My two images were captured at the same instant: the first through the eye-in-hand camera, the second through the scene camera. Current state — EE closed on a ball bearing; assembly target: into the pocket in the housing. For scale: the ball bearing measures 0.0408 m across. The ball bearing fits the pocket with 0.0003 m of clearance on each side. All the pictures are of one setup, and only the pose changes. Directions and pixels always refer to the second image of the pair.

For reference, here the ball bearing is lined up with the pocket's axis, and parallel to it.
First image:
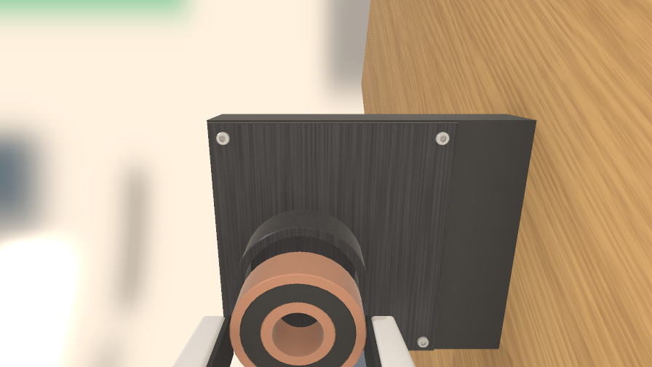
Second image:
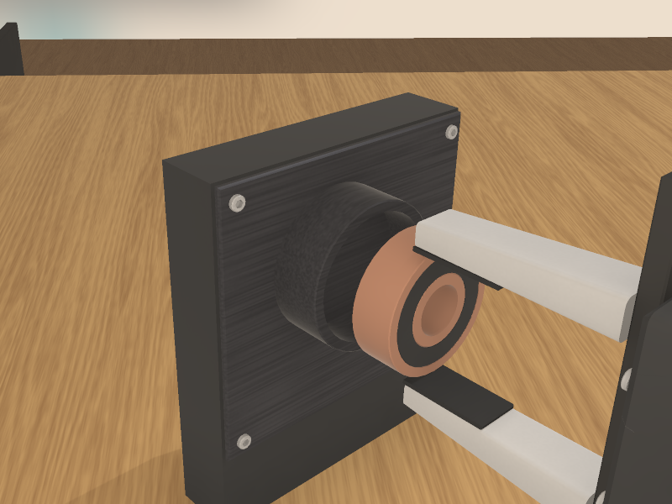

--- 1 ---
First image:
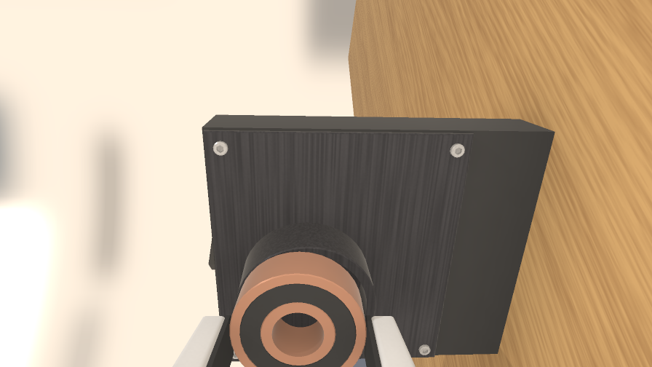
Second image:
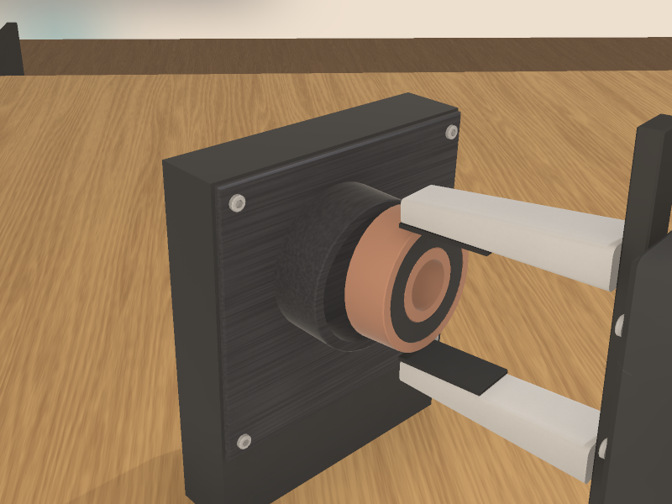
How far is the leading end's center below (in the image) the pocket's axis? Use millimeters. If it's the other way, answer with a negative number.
-4
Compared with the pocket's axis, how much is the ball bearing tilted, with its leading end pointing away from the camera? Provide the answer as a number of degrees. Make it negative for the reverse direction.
-2
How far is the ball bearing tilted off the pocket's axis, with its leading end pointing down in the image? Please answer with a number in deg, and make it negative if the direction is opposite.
+5
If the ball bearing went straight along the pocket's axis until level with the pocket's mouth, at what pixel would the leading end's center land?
(382, 267)
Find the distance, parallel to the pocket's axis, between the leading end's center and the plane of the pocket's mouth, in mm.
3 mm

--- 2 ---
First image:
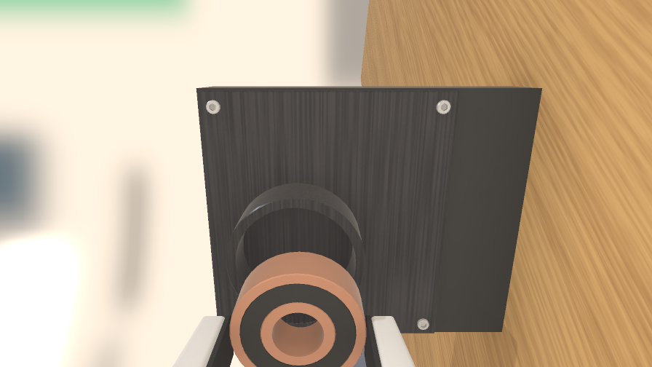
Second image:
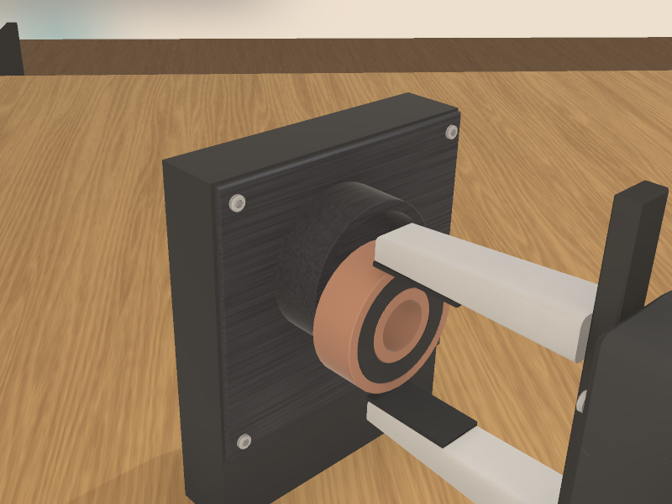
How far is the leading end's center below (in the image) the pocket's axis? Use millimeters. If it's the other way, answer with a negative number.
+8
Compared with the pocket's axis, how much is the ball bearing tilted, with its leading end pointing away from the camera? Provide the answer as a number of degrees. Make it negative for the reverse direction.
0
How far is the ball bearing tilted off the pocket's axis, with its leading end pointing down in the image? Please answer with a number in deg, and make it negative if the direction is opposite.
0
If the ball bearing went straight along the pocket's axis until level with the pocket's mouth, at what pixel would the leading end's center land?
(346, 295)
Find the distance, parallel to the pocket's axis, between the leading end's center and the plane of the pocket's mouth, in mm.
8 mm

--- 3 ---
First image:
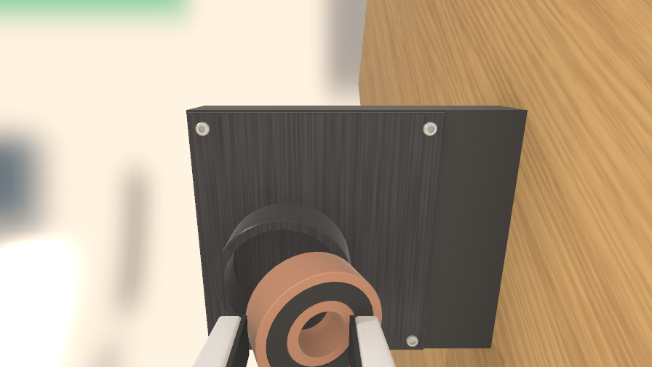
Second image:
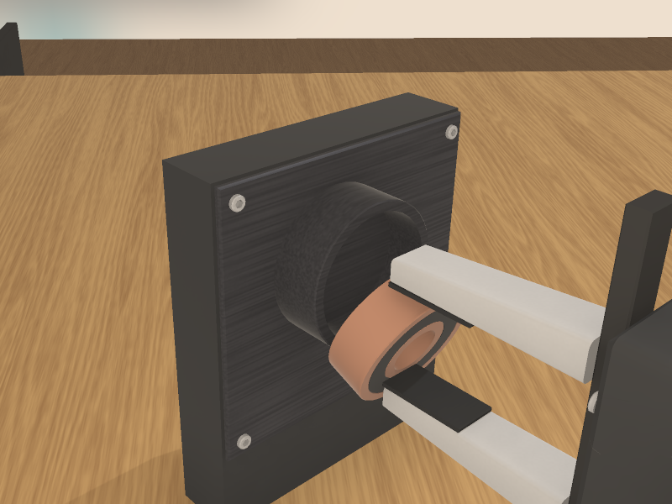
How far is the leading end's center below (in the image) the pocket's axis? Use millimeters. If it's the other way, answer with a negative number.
+9
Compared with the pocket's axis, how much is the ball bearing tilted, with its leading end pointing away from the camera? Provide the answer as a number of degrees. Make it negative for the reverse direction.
-14
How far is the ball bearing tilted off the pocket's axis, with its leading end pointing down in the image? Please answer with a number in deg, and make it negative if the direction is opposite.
-17
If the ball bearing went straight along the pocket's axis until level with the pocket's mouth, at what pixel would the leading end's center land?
(363, 306)
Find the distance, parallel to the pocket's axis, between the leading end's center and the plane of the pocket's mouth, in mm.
8 mm

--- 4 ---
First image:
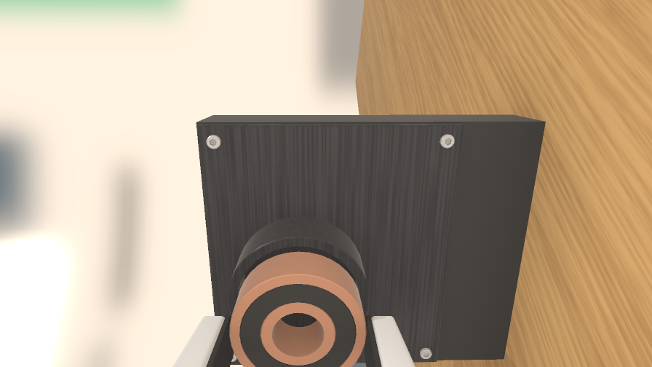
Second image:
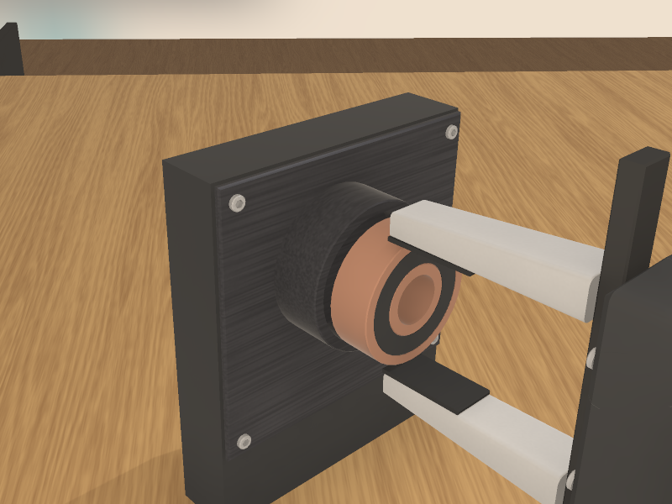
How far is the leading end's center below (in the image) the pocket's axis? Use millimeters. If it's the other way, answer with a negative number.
0
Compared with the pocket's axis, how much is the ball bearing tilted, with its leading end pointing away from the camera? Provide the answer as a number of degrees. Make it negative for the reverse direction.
0
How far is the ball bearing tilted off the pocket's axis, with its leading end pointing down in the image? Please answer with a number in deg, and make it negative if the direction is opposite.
0
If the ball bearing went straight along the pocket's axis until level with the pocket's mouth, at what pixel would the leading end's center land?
(374, 278)
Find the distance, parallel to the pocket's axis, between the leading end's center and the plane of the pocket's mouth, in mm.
3 mm

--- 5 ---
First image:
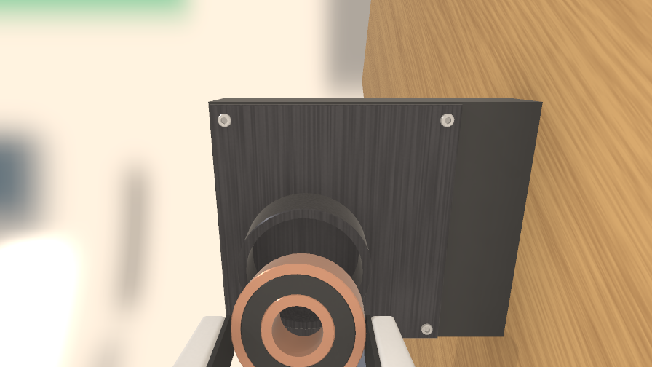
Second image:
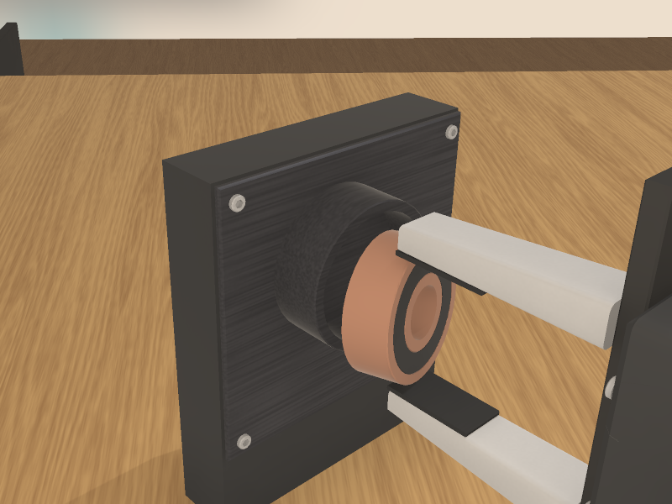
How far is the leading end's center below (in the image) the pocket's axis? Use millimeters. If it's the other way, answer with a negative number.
+5
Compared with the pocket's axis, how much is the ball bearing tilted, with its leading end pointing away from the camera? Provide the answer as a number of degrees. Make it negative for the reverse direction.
-9
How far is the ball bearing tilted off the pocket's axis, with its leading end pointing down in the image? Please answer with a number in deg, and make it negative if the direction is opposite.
+12
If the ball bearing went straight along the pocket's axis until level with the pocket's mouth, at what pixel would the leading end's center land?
(352, 286)
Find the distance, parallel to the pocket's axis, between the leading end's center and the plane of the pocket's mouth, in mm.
11 mm
